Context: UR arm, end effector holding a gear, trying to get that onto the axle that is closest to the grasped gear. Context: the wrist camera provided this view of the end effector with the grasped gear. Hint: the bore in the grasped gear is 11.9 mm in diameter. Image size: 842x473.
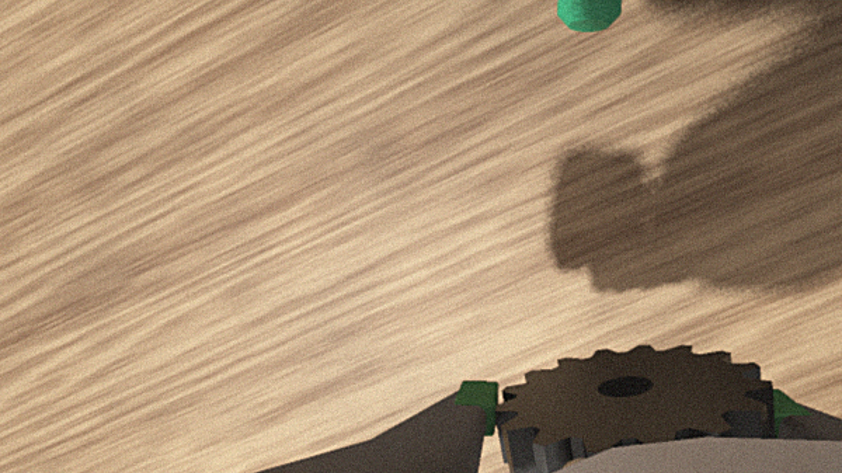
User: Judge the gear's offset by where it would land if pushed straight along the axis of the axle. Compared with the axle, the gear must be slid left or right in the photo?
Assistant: Left
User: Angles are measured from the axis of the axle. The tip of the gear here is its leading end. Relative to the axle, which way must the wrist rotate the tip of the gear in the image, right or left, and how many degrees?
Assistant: Right, 10.7 degrees
